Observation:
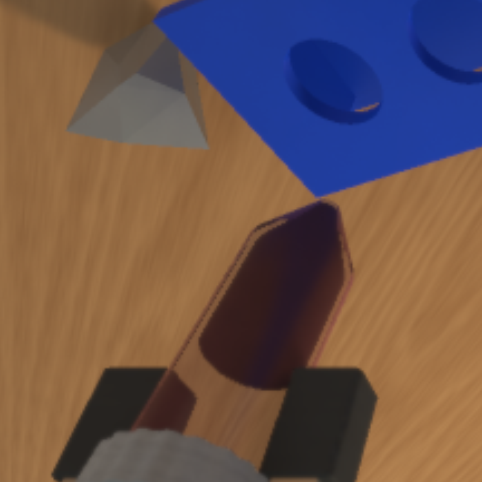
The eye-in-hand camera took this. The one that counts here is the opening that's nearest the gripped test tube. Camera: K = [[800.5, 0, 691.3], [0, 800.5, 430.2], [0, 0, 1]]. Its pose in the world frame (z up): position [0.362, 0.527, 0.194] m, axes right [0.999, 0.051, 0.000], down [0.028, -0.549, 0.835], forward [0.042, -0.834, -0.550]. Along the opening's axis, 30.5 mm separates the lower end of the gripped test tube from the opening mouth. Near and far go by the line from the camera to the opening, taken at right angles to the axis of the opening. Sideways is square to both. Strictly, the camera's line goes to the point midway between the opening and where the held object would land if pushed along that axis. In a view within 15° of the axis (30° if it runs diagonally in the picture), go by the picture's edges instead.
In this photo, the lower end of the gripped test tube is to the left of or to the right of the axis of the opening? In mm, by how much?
Right, 7 mm
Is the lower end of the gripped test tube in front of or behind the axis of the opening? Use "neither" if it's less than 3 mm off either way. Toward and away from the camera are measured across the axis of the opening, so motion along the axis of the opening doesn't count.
Behind
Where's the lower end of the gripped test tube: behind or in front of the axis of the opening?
Behind
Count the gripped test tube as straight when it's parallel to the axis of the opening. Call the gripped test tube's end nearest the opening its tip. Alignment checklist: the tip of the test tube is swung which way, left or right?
right
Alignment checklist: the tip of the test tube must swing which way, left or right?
left
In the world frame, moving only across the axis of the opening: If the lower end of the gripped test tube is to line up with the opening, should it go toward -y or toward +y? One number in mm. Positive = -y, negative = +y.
-7
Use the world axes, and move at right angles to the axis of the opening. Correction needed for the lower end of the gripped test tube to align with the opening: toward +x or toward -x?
-x
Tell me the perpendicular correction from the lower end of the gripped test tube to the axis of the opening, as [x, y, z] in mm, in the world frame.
[-3.9, 7.4, 0.0]
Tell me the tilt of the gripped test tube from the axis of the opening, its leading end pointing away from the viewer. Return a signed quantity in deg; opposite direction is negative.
5.6
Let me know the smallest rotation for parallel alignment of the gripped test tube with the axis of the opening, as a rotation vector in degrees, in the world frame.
[7, 1, 0]
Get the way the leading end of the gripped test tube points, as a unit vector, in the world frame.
[0.01, -0.12, -0.99]
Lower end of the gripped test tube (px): [328, 209]
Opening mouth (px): [333, 83]
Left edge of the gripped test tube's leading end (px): [316, 203]
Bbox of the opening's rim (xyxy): [283, 39, 382, 124]
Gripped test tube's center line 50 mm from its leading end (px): [234, 391]
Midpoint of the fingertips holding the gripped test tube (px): [245, 382]
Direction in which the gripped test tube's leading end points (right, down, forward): [0.01, -0.76, 0.65]
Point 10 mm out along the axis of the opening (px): [322, 112]
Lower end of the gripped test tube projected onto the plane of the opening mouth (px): [362, 115]
